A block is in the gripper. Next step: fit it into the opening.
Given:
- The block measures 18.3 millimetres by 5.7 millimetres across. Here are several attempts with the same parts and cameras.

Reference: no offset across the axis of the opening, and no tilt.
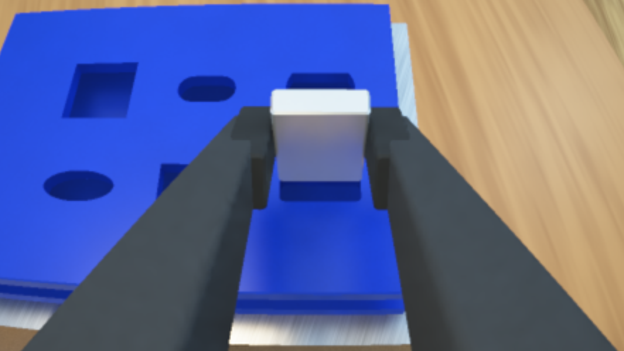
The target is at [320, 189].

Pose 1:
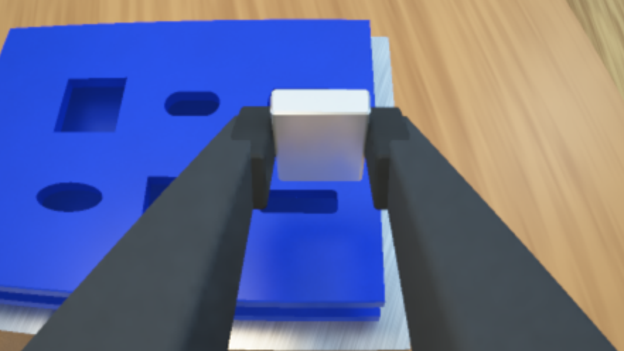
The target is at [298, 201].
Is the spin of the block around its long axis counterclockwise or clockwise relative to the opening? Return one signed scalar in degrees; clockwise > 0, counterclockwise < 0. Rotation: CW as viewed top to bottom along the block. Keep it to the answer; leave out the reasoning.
0

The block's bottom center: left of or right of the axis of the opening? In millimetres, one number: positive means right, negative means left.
+5.2

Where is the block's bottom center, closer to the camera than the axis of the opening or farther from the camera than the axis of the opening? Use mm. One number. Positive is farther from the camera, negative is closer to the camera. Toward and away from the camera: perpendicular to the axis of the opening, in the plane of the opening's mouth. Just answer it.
-0.5

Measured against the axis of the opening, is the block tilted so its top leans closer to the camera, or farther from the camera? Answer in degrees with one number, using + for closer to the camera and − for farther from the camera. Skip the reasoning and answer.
0

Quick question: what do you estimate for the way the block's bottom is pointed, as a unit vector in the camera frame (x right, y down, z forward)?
[-0.01, 0.55, 0.84]

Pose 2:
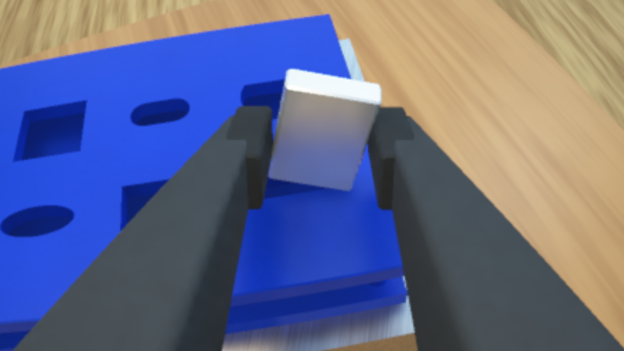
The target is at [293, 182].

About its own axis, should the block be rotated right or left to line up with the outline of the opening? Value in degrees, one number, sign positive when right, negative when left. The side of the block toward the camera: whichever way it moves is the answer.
+13

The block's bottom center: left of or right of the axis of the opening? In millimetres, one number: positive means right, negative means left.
+3.8

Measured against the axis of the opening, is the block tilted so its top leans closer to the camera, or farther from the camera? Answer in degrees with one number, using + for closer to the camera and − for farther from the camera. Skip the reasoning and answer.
-1

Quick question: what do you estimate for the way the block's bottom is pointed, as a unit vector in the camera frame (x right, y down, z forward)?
[-0.19, 0.70, 0.68]

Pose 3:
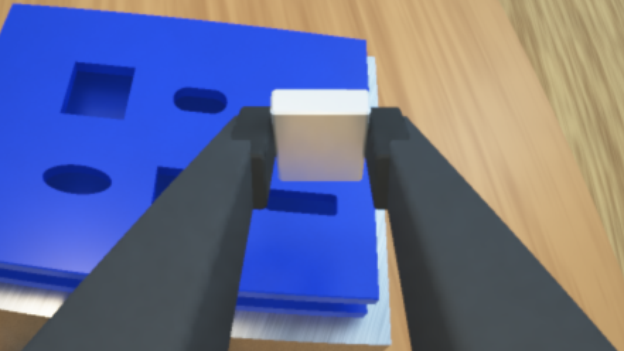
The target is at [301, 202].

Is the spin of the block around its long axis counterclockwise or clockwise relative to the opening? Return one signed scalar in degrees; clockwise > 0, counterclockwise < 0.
0

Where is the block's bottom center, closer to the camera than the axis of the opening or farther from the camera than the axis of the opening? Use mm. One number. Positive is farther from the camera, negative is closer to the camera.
-5.3

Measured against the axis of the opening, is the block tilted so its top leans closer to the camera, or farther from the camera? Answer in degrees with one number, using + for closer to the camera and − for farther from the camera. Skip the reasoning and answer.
+4

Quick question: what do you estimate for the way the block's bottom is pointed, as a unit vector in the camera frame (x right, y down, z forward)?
[-0.01, 0.55, 0.84]

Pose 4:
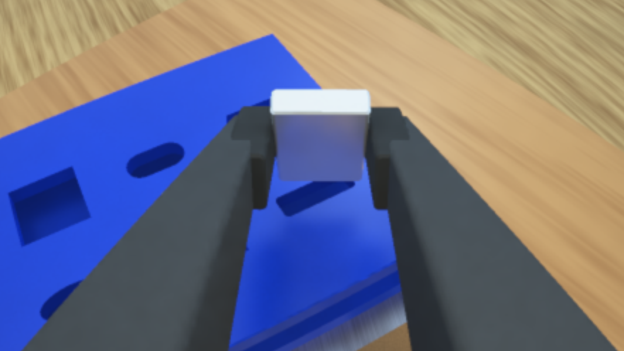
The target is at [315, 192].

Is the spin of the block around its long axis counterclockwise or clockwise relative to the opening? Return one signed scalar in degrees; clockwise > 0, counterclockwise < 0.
+31

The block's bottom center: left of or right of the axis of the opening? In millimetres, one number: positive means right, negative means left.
+1.1

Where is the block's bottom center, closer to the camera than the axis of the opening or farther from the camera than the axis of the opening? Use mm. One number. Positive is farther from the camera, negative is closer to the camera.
-2.0

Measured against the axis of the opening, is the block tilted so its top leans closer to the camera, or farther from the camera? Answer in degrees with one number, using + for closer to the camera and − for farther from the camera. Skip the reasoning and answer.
+11

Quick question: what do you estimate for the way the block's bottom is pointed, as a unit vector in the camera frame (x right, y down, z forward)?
[-0.01, 0.55, 0.84]

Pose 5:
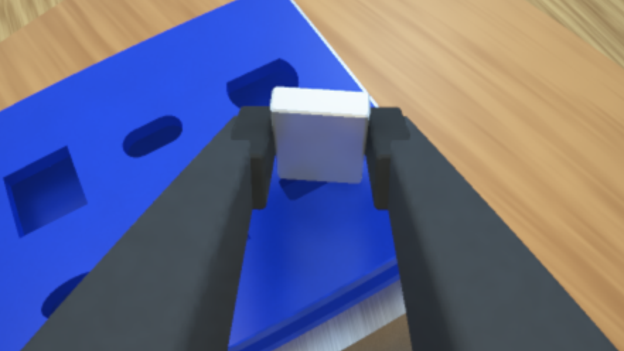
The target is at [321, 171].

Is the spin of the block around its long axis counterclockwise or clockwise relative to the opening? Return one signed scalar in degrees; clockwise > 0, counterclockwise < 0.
+34

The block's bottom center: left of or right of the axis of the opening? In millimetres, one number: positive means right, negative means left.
-0.2

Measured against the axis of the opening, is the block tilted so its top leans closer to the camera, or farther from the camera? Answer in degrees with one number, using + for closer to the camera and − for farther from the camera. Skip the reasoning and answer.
+1

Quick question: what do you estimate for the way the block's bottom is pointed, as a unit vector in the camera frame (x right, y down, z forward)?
[-0.01, 0.55, 0.84]

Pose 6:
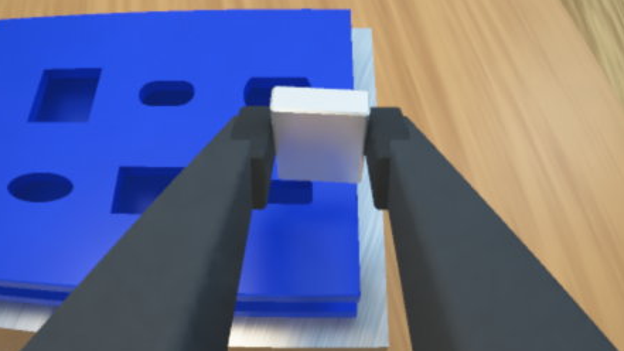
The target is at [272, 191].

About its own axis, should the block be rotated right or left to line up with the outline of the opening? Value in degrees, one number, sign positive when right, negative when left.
+3

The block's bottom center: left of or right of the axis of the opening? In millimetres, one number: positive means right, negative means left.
+11.1

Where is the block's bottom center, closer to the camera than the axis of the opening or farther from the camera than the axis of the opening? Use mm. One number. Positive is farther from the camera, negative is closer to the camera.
-1.1

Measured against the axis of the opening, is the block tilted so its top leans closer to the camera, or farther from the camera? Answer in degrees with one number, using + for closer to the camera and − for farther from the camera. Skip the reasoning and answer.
0

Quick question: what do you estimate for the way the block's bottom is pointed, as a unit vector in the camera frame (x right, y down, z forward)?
[-0.01, 0.56, 0.83]

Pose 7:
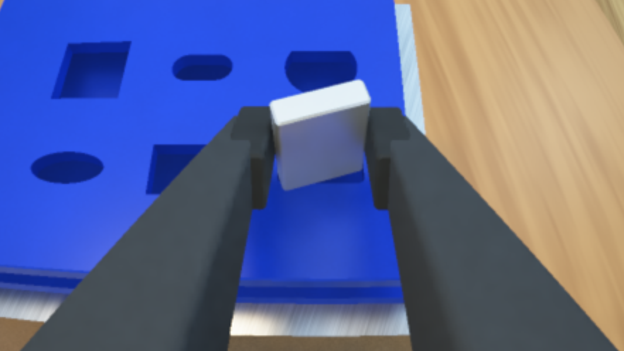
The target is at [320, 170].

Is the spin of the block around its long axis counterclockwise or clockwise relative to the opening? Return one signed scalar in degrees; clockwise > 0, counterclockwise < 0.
-17

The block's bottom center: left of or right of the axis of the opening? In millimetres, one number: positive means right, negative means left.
-0.1

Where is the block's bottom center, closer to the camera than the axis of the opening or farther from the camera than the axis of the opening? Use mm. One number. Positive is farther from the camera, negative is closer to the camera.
-0.2

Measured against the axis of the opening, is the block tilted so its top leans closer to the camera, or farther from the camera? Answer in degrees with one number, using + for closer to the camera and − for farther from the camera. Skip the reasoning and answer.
0

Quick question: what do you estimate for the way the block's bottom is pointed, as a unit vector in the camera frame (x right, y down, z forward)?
[-0.01, 0.55, 0.84]
